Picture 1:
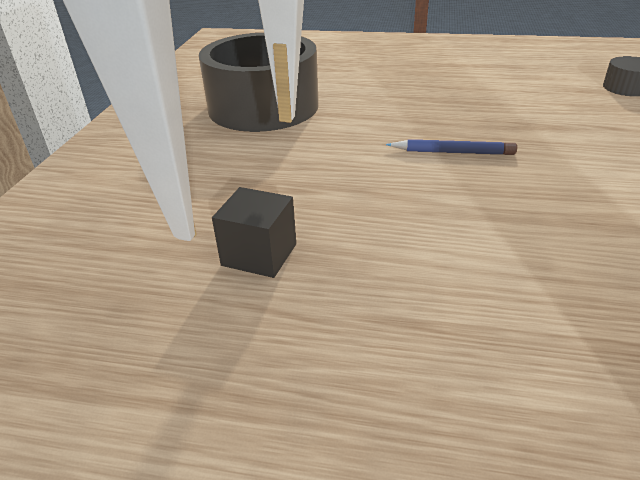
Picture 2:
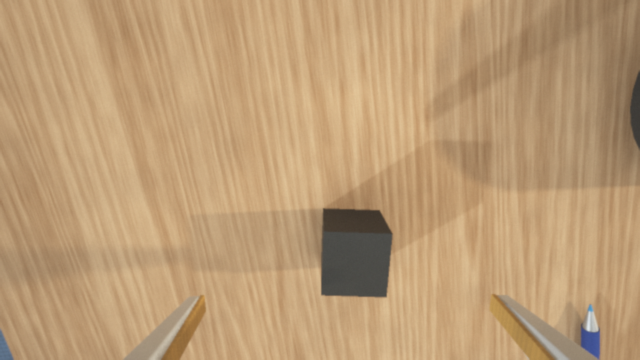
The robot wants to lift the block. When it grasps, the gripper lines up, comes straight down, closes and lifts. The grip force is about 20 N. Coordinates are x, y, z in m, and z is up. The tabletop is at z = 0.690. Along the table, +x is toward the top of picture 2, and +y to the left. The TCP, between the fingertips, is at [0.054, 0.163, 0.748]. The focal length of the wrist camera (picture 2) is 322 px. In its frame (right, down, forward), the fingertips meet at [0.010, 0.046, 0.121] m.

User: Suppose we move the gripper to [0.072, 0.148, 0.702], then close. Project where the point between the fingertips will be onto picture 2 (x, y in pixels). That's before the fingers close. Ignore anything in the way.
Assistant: [371, 215]

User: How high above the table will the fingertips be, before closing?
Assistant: 0.012 m

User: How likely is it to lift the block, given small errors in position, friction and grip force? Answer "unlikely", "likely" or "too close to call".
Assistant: too close to call
